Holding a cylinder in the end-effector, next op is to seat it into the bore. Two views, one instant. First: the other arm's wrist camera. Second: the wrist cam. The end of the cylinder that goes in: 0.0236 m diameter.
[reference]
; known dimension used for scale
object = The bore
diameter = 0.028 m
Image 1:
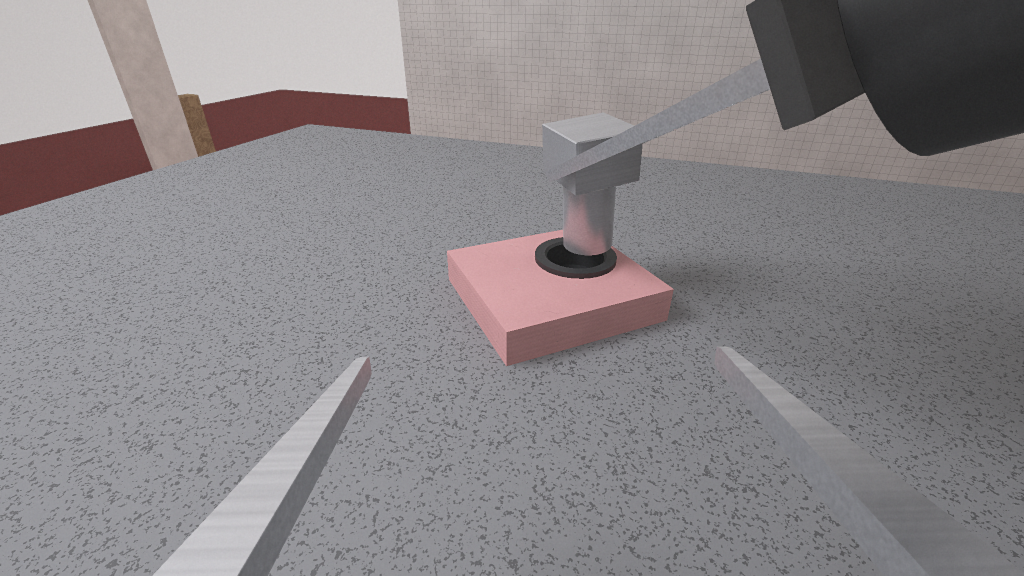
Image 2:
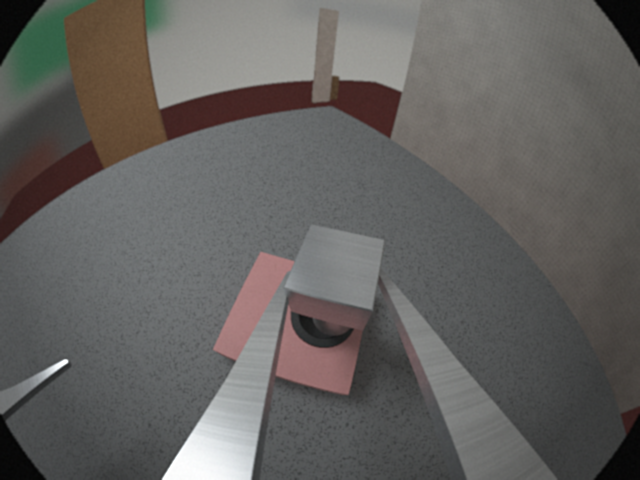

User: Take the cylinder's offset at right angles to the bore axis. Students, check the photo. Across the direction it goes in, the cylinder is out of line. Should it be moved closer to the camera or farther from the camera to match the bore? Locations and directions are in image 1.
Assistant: Closer
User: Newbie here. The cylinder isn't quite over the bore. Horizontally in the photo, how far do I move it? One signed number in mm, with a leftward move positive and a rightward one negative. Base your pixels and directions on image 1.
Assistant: +5 mm
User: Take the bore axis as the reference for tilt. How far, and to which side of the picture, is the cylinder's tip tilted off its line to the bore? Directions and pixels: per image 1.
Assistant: 3° to the right
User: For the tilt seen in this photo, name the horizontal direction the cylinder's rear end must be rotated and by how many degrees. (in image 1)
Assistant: Right, 3°
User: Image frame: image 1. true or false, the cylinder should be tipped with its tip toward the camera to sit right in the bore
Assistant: true
